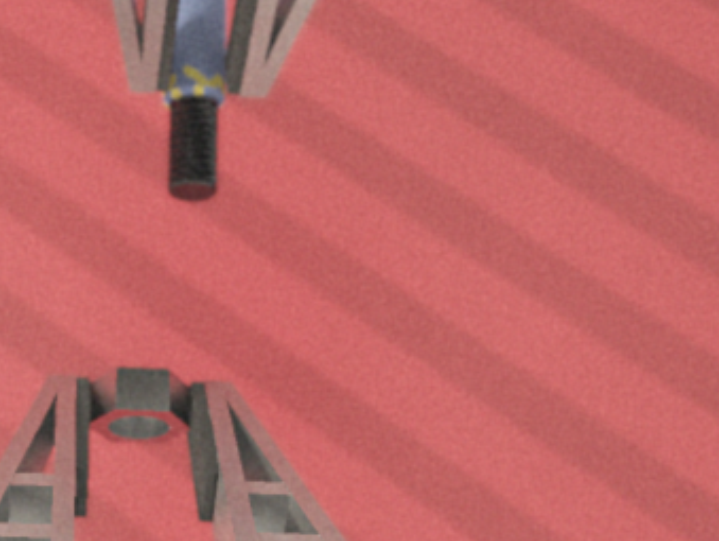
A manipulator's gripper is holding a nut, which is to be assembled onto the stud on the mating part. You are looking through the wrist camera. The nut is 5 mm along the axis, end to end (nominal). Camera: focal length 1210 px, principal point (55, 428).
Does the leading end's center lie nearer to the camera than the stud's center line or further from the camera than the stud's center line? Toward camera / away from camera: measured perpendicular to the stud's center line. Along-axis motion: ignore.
nearer

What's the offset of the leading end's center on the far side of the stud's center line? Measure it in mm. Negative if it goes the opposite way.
-4.4

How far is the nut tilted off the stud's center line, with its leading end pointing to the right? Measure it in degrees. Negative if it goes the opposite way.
-0.5

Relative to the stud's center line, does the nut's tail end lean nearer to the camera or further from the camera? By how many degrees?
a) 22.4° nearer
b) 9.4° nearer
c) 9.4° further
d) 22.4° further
b

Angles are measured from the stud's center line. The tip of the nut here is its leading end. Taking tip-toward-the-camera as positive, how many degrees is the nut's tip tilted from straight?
-9.4 degrees
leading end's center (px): (139, 383)
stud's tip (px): (192, 193)
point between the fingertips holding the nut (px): (137, 402)
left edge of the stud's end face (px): (167, 193)
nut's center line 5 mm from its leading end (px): (138, 426)
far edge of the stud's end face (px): (191, 203)
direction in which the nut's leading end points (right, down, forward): [0.04, -0.93, 0.37]
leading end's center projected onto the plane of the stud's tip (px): (144, 177)
